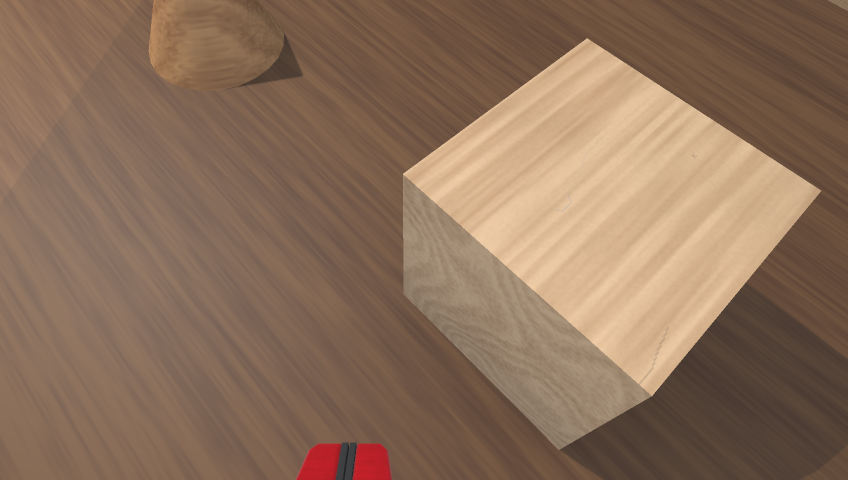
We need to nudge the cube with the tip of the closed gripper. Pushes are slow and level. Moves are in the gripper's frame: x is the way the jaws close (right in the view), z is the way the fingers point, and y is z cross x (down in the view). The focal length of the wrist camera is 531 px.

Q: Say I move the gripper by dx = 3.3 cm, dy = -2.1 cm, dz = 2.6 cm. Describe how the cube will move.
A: It slides along with almost no turn.
